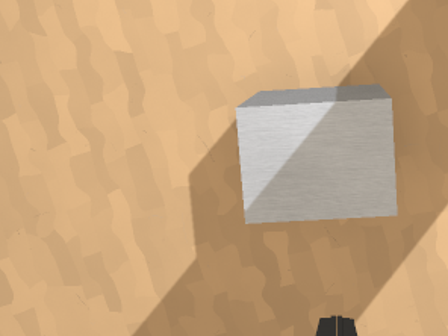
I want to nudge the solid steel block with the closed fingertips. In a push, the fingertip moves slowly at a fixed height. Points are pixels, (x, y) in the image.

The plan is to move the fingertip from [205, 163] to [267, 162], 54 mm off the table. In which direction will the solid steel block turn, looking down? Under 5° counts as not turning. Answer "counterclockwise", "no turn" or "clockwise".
no turn
